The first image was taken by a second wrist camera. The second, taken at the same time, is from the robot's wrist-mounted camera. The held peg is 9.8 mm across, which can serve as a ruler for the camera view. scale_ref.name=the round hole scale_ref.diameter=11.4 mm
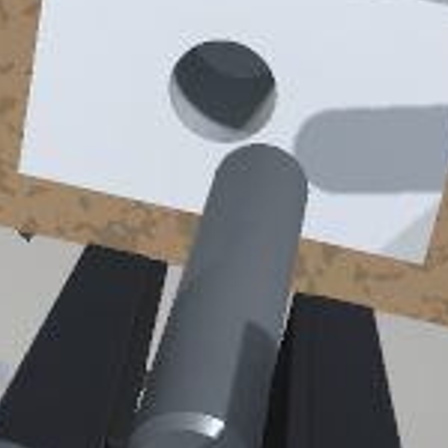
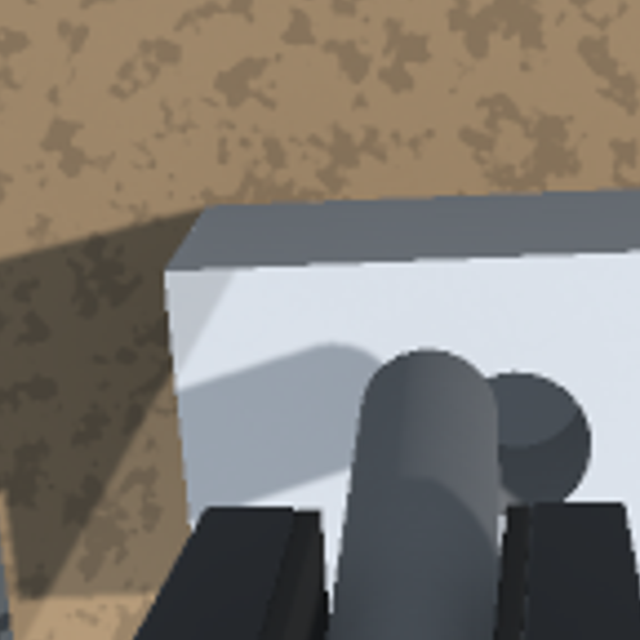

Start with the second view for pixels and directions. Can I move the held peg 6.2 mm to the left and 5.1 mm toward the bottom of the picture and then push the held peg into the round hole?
Not yet. That move goes the wrong way. Tilt the held peg's rear end 2° toward the top of the picture, pivoting on its tip. Shift the held peg 6.2 mm to the right and 5.1 mm toward the bottom of the picture. Then push it straight in.
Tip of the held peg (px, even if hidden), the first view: (261, 185)
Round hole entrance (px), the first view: (223, 92)
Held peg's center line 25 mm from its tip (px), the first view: (235, 288)
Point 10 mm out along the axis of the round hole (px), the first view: (212, 127)
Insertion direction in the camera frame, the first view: [0.03, -0.51, 0.86]
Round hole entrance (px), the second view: (517, 445)
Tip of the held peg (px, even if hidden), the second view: (429, 411)
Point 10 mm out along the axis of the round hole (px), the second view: (517, 482)
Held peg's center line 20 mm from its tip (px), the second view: (423, 503)
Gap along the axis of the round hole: 9.1 mm
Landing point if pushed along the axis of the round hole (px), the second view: (433, 380)
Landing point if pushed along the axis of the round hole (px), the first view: (269, 151)

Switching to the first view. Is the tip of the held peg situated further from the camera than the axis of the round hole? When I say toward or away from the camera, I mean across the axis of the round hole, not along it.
Yes
